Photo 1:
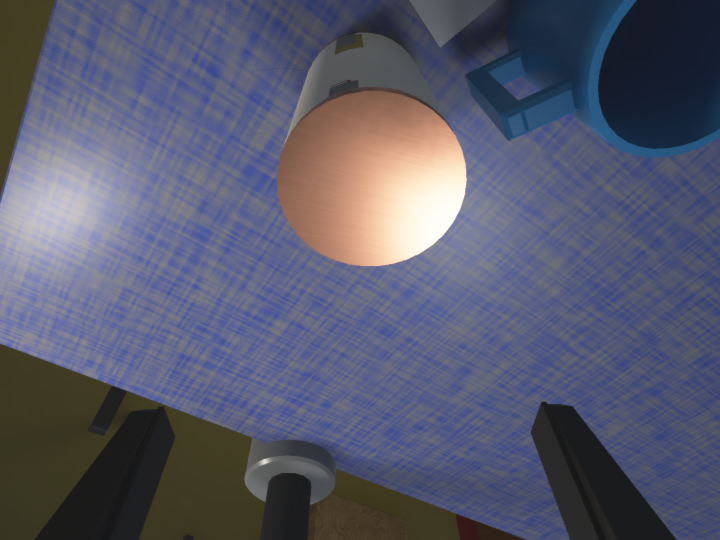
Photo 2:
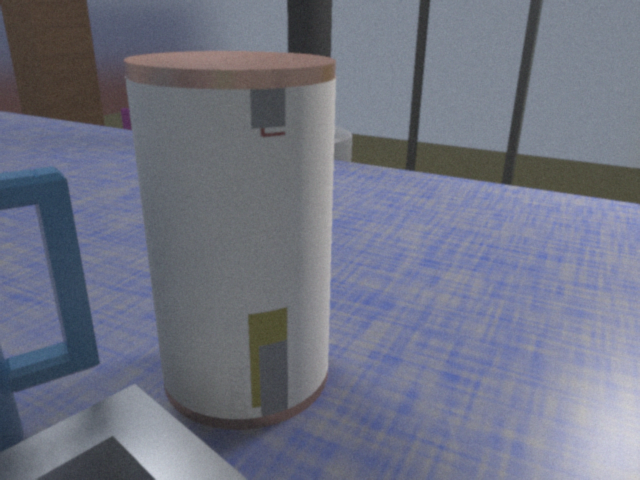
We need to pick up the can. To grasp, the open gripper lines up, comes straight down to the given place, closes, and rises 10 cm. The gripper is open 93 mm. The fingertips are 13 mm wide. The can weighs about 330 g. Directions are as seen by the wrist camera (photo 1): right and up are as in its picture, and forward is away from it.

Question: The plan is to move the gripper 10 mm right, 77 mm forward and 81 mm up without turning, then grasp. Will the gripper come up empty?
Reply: No
